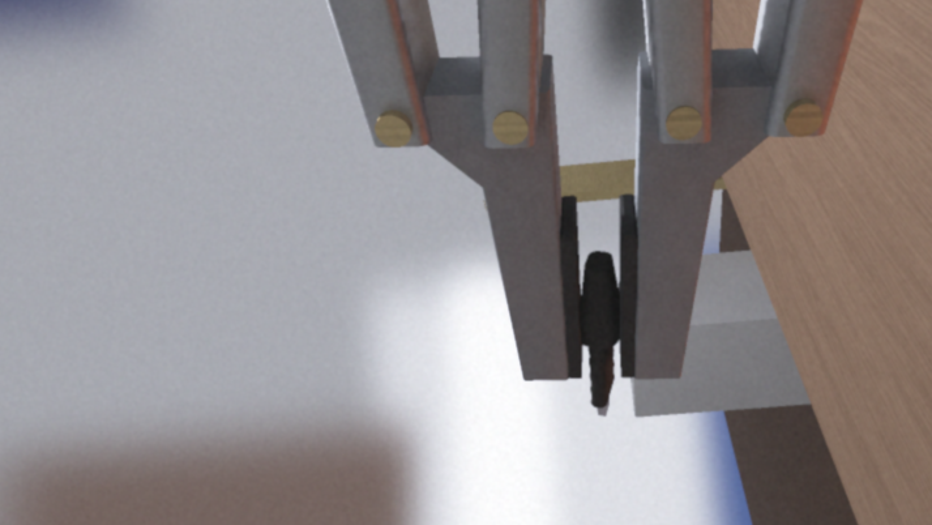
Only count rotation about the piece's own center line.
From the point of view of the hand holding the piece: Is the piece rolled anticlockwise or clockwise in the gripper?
clockwise
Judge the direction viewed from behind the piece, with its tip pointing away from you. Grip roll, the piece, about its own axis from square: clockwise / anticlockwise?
clockwise
